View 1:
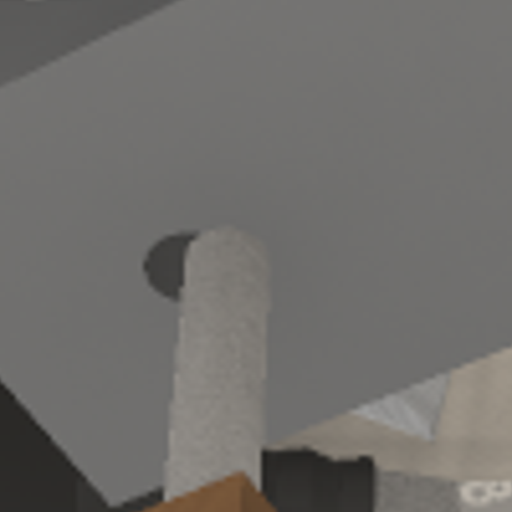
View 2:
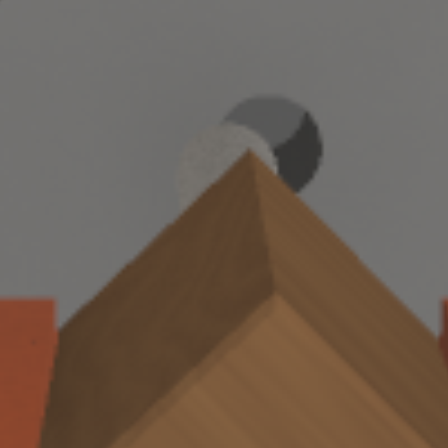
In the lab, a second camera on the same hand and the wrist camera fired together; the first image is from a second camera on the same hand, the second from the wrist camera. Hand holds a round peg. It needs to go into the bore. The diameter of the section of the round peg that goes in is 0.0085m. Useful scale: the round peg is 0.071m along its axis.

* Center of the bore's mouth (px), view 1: (189, 268)
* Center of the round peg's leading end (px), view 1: (227, 261)
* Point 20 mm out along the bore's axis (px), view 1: (177, 407)
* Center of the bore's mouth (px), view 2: (268, 148)
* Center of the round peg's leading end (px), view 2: (227, 172)
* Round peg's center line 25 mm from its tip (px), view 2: (237, 259)
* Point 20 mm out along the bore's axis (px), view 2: (281, 206)
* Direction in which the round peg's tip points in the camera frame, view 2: [0.00, -0.11, 0.99]
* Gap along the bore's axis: 0 mm
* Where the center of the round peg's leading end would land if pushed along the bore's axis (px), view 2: (227, 171)
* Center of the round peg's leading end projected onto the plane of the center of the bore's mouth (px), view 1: (227, 260)

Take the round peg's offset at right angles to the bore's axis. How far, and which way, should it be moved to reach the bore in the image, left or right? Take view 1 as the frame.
4 mm left

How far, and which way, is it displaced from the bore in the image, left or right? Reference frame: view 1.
4 mm right

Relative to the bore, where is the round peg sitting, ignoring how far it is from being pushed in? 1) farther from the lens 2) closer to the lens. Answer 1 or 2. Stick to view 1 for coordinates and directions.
2

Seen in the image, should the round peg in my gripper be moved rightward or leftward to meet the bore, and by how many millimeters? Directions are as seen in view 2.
Rightward, 4 mm

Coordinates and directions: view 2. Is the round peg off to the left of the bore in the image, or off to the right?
It's off to the left.
